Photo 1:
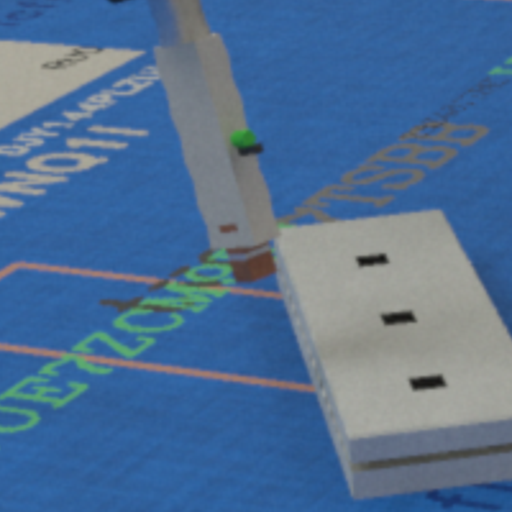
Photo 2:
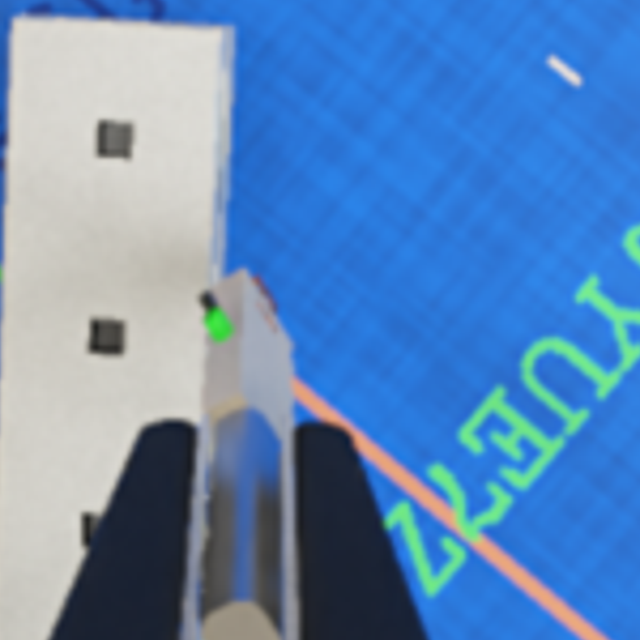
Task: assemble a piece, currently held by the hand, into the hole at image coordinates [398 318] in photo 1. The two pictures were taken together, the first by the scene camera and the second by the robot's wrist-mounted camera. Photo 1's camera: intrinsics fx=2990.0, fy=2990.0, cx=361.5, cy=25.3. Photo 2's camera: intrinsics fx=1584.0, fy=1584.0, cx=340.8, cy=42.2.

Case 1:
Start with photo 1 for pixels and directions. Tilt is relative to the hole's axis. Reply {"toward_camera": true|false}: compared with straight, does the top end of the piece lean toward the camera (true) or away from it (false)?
{"toward_camera": false}

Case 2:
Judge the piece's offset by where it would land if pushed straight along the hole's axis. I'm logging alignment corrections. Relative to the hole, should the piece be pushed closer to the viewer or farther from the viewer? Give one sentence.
It should be pushed farther from the viewer.

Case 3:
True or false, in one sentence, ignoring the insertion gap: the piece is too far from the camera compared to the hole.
False, it is not too far from the camera.

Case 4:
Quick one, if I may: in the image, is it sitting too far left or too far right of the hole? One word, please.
left

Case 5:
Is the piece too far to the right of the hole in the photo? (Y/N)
N

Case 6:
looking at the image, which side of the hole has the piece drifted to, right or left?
left

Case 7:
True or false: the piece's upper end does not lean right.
true

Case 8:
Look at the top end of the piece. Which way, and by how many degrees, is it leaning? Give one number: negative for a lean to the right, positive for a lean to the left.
+12°

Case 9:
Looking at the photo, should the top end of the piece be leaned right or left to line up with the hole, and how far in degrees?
Right, 12°
